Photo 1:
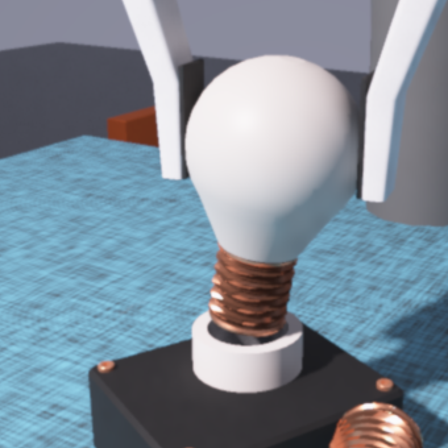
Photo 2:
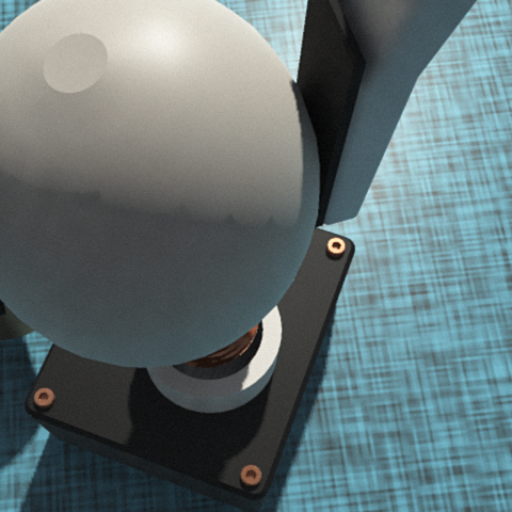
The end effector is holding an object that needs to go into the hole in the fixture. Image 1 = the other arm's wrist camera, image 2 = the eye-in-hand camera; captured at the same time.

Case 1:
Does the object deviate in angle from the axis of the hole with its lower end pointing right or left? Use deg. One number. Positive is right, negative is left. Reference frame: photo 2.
8.8

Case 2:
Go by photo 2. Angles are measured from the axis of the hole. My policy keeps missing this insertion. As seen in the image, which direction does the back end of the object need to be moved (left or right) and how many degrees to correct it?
Right, 8.8 degrees

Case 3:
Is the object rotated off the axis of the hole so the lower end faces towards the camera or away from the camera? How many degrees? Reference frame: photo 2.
Away, 3.5 deg

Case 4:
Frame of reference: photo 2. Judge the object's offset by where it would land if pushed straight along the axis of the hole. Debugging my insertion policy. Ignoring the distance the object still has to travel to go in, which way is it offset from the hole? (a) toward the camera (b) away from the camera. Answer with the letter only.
b

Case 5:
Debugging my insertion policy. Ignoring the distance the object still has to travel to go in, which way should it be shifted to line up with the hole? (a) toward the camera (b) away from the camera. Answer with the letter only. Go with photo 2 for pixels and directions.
a
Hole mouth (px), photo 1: (247, 326)
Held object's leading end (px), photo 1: (246, 317)
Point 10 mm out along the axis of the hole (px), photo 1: (247, 298)
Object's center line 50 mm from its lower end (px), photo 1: (272, 172)
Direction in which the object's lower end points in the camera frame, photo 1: [-0.18, 0.92, 0.35]
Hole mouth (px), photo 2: (209, 328)
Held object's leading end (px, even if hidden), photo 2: (208, 319)
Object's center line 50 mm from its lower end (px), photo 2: (155, 217)
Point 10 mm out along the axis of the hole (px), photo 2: (208, 311)
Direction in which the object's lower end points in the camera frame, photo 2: [0.17, 0.20, 0.97]
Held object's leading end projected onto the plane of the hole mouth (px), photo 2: (208, 325)
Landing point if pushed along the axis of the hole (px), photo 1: (246, 328)
